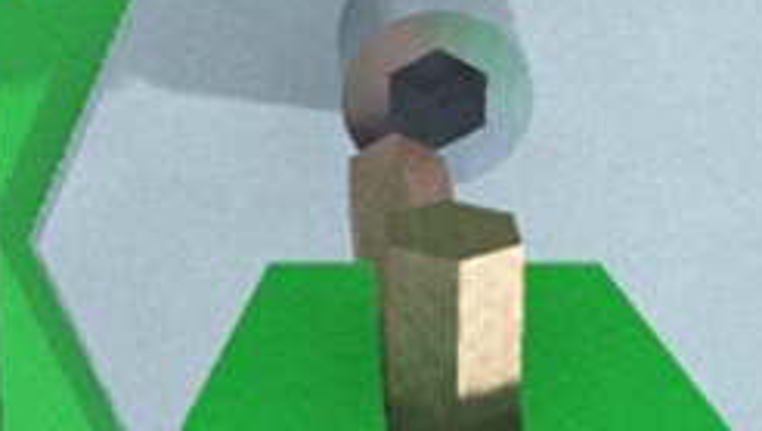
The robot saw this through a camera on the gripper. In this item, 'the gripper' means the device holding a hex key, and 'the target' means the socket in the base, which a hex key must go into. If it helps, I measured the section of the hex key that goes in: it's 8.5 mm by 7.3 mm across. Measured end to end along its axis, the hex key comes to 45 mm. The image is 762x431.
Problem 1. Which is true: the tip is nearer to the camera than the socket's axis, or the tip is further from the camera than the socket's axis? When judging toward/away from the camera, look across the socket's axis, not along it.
Further

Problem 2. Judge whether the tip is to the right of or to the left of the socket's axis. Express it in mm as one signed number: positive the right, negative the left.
-4.1

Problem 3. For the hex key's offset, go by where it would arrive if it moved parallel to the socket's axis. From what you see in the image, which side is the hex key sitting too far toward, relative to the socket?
The left

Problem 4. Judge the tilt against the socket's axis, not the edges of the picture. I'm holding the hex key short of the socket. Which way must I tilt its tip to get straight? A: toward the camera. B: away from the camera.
A

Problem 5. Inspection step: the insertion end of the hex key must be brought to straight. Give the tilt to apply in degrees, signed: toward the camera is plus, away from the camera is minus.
5°

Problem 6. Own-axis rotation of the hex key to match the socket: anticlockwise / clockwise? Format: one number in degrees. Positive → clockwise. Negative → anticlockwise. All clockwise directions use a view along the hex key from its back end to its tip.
0

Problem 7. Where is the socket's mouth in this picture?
(437, 100)

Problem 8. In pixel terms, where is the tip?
(395, 181)

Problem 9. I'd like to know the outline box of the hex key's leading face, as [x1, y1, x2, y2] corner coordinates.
[354, 139, 437, 223]

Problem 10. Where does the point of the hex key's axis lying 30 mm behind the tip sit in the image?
(431, 371)

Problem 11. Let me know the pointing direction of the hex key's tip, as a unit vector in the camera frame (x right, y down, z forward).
[-0.02, -0.18, 0.98]

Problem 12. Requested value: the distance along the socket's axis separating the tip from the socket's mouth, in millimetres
2.8 mm

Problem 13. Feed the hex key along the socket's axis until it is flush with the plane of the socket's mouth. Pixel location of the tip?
(393, 164)
